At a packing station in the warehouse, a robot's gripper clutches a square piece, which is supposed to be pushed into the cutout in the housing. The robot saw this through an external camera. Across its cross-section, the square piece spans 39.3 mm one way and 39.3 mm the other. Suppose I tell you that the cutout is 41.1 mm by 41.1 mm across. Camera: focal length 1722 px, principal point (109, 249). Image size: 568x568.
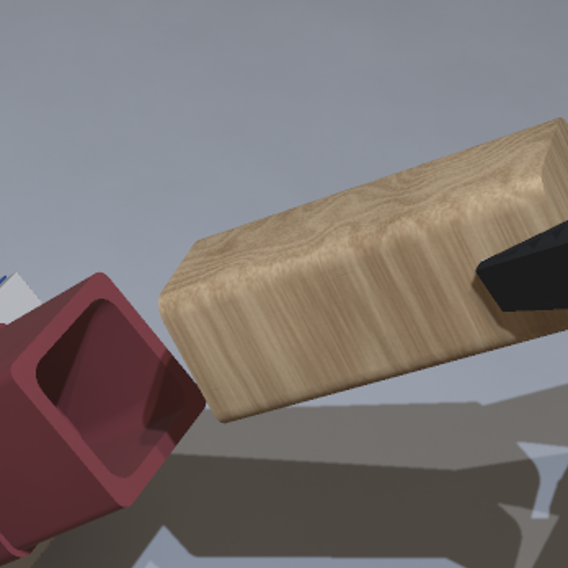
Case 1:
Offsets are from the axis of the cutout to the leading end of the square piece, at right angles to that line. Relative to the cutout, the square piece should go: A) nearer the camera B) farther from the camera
A
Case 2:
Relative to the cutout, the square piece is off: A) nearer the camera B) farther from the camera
B
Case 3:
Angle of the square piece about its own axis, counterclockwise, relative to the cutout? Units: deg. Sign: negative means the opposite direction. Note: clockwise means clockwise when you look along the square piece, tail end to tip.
-1
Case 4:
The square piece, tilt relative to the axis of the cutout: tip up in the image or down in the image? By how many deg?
8° up
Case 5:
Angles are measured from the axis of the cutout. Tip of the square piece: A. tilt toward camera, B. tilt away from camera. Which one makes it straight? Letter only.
B
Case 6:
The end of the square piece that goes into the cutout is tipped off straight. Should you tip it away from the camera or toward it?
away
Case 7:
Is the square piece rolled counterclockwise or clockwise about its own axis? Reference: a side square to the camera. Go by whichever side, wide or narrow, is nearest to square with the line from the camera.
counterclockwise
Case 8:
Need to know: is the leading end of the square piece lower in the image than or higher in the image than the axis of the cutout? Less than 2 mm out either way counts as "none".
none
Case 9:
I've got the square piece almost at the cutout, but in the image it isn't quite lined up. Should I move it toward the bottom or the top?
bottom
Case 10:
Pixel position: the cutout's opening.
(112, 386)
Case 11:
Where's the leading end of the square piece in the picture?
(211, 330)
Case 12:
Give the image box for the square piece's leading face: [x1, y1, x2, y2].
[153, 232, 265, 432]
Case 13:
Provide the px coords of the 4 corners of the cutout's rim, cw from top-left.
(102, 289), (192, 398), (122, 487), (27, 373)
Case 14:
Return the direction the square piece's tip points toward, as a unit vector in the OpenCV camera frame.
[-0.82, 0.28, 0.50]
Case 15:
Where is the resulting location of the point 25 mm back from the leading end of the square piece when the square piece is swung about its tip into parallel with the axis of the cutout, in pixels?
(276, 297)
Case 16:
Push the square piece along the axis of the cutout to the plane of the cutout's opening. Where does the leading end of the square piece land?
(113, 379)
